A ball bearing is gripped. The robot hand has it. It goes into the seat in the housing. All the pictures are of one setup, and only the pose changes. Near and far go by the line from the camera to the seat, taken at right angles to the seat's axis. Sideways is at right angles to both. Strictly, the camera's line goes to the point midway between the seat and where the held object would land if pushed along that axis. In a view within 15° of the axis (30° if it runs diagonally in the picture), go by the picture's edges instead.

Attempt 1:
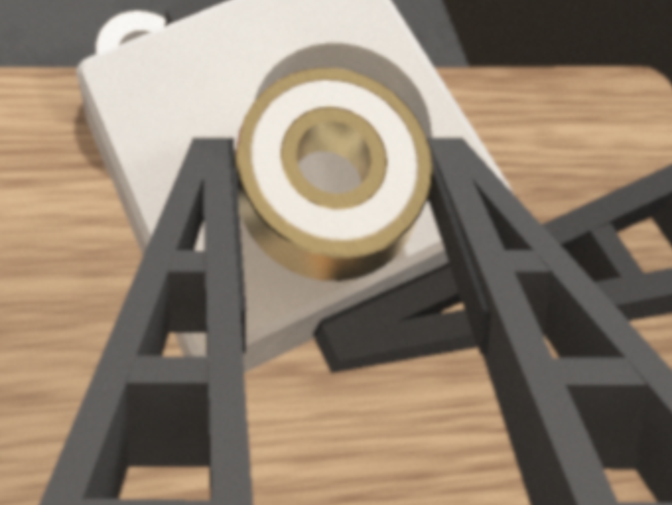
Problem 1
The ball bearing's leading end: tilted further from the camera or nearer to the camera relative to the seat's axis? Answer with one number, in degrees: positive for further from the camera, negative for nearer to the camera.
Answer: 0
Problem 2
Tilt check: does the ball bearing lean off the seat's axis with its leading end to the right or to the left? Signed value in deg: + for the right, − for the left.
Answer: -1
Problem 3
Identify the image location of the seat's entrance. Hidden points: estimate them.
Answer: [340, 123]

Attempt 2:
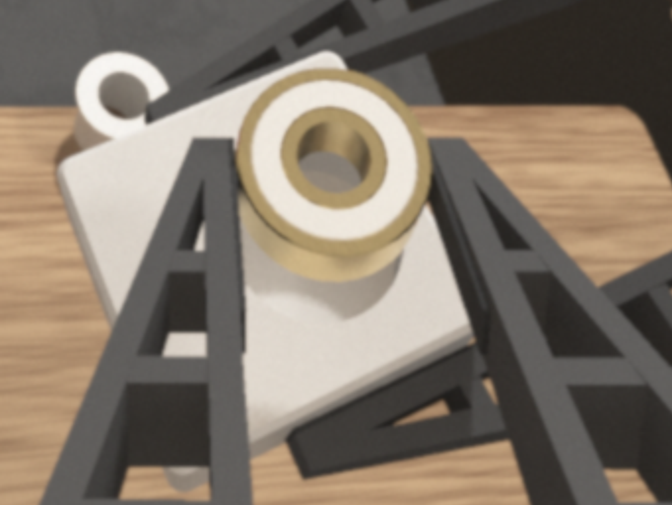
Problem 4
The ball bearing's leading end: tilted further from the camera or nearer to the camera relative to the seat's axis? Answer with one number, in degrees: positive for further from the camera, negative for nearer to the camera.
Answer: 0
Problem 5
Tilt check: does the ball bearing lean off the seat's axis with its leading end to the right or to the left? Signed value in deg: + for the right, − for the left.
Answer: 0
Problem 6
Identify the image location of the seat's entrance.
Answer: [315, 230]

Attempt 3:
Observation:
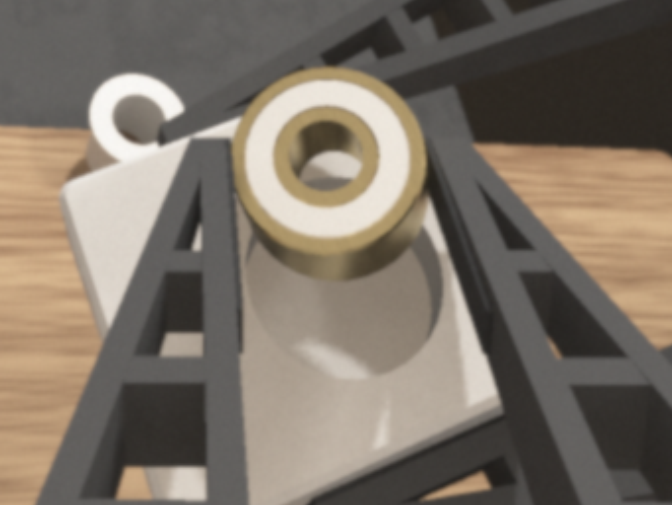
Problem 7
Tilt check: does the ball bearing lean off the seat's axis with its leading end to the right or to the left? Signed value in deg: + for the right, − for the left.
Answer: 11
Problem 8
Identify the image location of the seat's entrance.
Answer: [343, 272]

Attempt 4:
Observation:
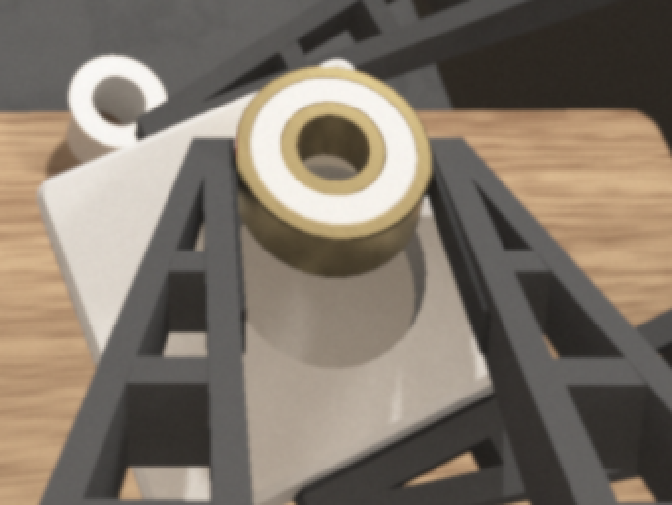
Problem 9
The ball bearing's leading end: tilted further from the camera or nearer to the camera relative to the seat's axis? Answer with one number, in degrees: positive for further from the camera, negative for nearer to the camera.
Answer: -8
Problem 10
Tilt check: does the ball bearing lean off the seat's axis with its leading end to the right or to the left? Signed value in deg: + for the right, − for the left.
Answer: 3
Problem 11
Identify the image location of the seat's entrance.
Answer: [326, 260]

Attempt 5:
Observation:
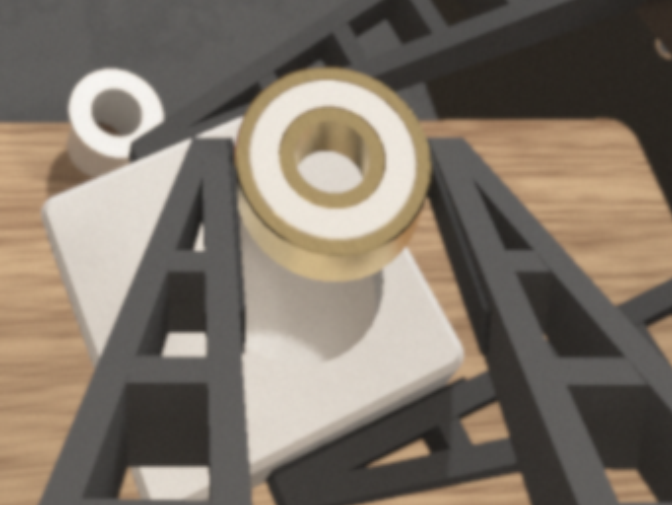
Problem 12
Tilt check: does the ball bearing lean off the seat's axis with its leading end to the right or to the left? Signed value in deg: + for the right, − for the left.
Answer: 2
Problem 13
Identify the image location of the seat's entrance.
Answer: [295, 270]

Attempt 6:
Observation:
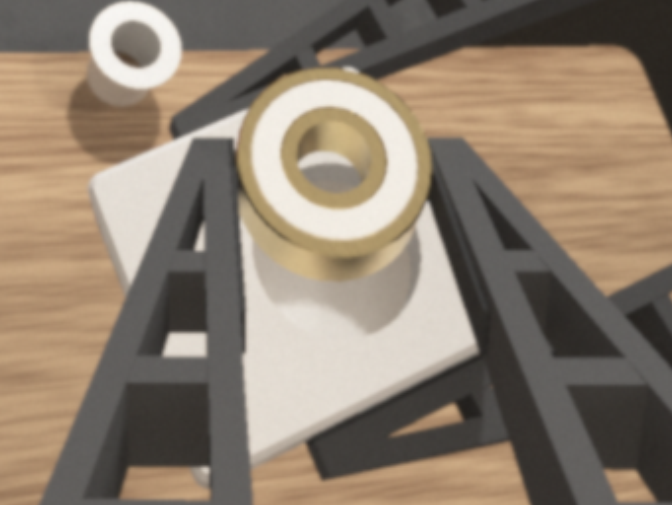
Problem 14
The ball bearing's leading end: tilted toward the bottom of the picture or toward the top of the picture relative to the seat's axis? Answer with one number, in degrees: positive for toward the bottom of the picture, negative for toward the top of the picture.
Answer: 5
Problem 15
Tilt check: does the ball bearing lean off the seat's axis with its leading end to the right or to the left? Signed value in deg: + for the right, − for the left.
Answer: 0
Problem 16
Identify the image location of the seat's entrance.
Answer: [336, 247]

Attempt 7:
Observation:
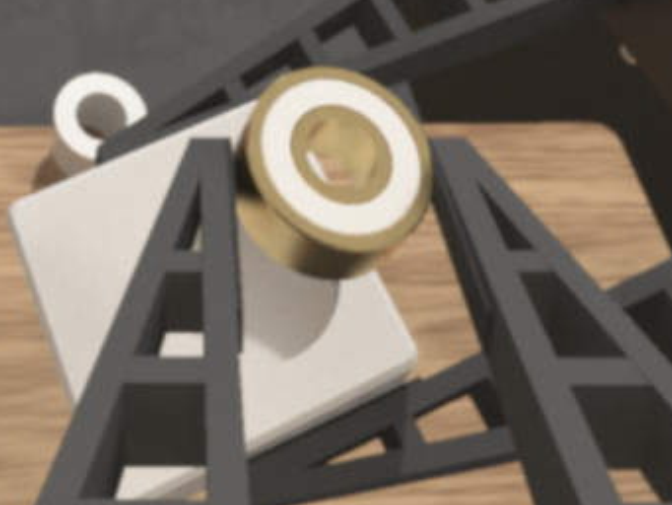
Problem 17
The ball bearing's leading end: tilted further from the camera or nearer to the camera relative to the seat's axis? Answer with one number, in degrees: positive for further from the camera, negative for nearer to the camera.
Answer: -6
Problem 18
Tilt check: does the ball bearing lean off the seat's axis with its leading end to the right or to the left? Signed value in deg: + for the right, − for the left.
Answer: -11
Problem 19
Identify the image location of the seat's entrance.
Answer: [254, 272]

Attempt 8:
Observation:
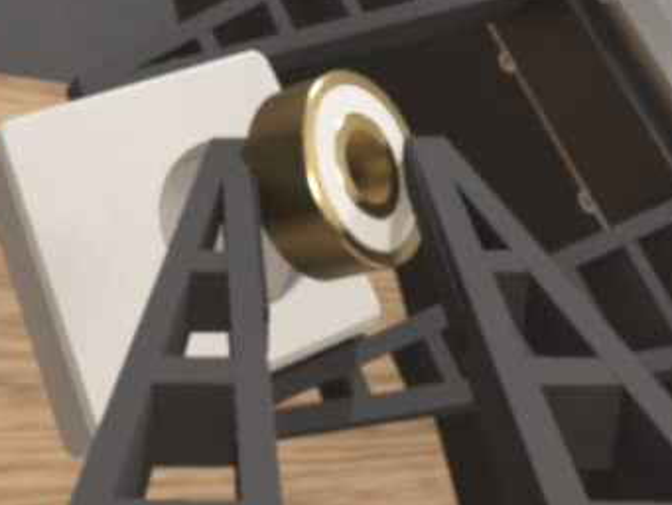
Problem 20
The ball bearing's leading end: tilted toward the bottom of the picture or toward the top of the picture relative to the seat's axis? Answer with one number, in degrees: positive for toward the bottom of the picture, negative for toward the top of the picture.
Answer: -2
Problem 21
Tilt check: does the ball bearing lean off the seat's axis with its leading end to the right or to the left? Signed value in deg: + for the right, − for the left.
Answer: -26
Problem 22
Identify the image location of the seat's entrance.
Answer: [238, 219]
